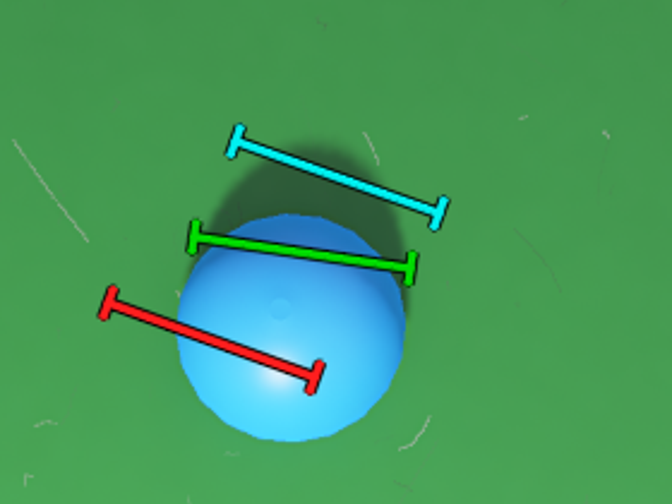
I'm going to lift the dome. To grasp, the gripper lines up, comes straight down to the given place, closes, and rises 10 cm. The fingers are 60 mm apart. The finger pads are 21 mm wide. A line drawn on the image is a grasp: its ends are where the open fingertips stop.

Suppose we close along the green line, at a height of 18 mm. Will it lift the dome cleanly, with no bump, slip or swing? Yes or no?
No
